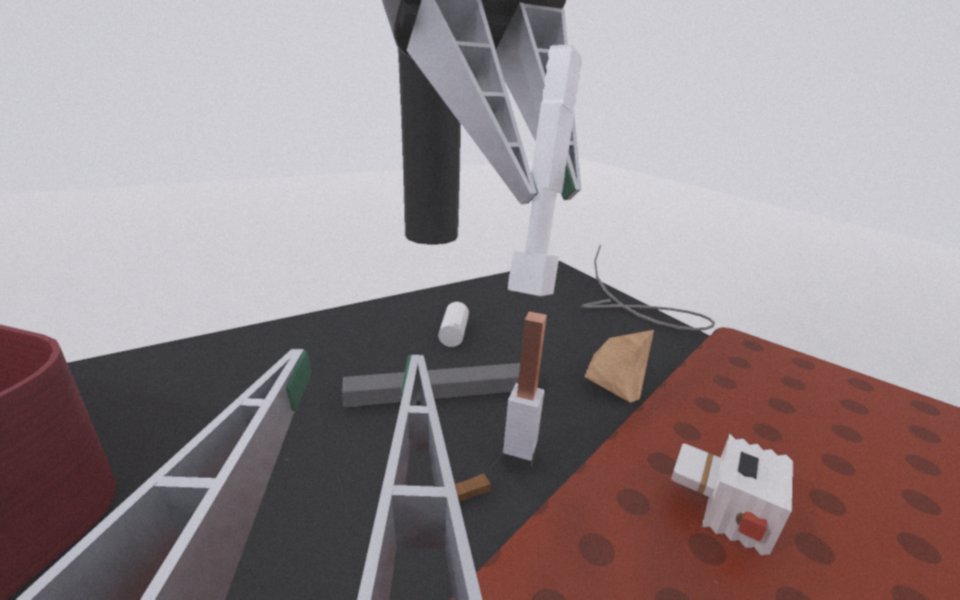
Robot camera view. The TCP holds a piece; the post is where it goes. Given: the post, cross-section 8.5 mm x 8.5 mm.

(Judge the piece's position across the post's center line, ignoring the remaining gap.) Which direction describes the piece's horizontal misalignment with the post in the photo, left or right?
Left
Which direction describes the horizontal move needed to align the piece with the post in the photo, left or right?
Right
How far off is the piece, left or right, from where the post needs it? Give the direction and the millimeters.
3.7 mm left
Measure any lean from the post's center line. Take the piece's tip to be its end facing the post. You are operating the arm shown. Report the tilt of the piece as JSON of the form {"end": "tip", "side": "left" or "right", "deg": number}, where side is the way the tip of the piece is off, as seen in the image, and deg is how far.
{"end": "tip", "side": "left", "deg": 2}
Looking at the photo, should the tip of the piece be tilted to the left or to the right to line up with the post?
To the right.
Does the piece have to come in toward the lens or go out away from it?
in
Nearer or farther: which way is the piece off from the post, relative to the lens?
Farther
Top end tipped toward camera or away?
away
